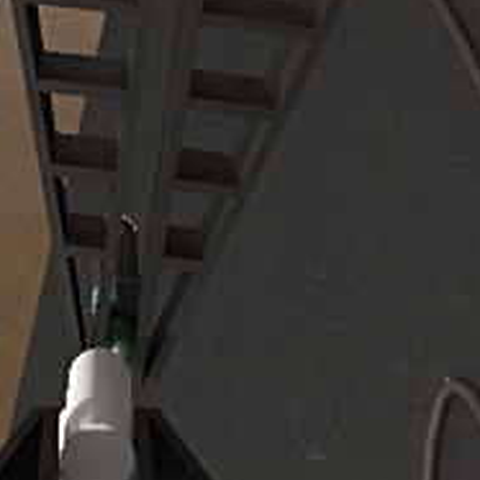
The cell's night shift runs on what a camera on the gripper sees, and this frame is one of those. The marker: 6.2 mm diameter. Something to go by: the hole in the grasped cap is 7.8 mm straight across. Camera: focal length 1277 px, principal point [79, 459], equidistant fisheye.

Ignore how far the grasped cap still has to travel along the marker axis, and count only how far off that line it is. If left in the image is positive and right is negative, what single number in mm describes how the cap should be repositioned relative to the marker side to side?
-3.5 mm

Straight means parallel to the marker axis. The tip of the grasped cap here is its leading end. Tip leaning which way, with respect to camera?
Away from the camera.

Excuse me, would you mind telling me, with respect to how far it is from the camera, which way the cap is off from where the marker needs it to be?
Too far from the camera
